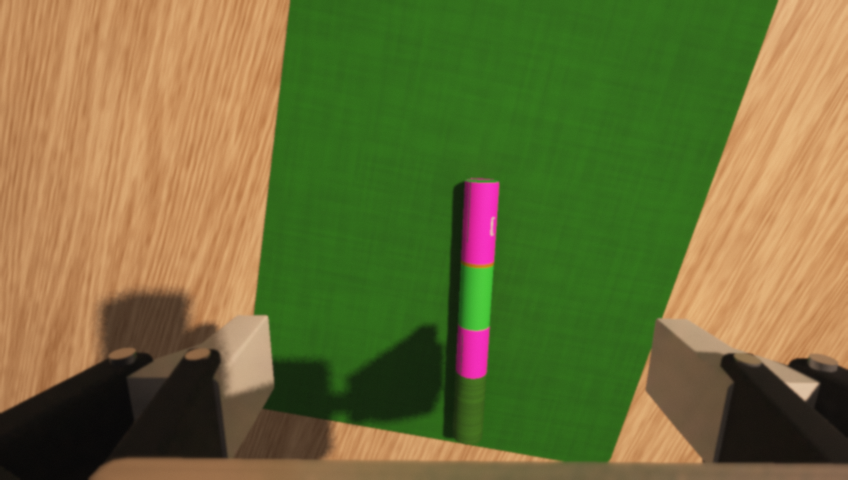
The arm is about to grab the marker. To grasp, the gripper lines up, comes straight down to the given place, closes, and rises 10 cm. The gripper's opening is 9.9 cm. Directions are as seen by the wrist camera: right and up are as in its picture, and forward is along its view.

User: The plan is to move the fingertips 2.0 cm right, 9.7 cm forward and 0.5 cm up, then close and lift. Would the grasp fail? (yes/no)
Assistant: yes
